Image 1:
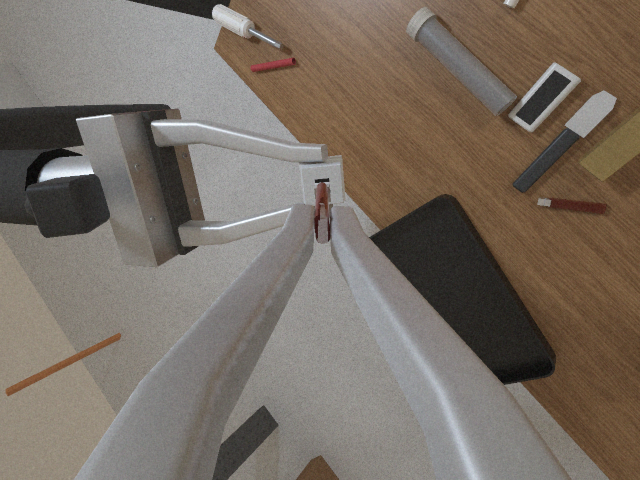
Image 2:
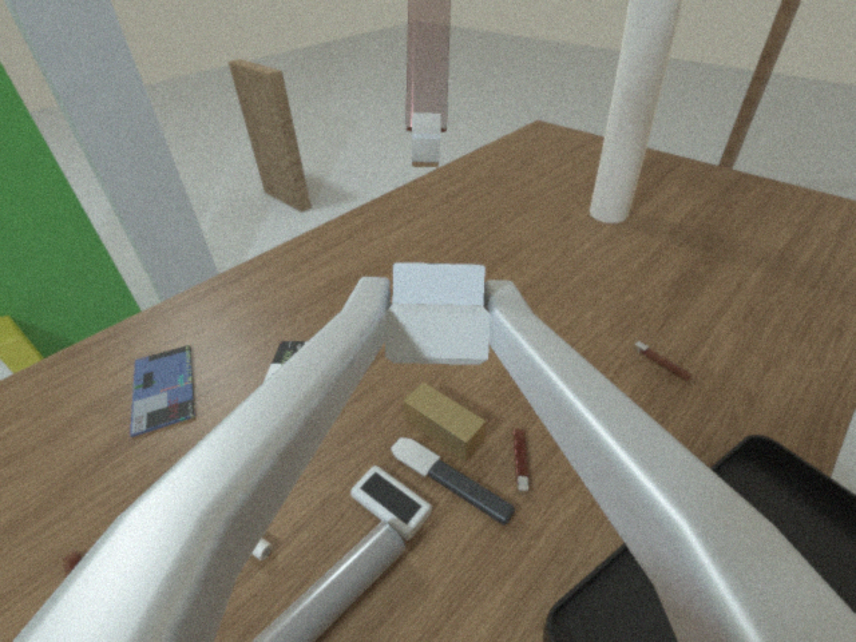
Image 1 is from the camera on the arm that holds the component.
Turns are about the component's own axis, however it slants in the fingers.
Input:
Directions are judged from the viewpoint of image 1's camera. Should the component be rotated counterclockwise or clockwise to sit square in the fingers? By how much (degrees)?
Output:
9° clockwise
